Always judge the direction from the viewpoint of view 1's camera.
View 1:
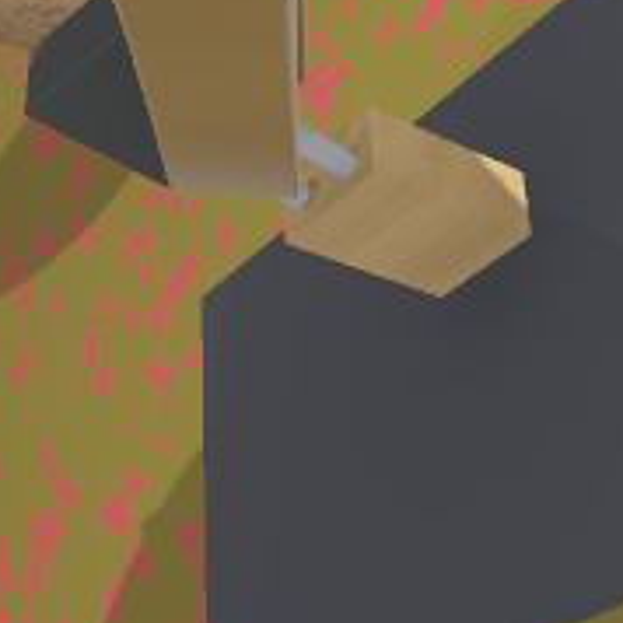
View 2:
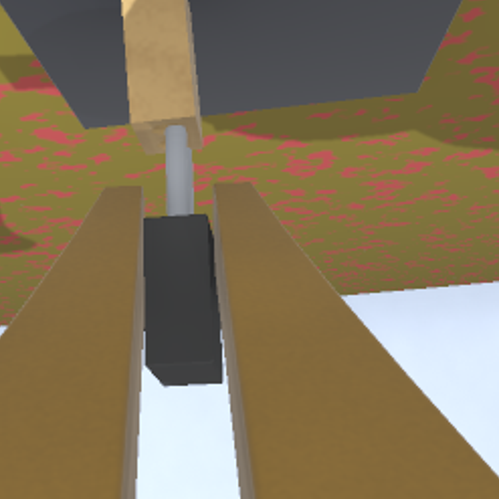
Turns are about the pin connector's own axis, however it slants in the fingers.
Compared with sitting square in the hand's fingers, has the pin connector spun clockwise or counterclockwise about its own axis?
Counterclockwise
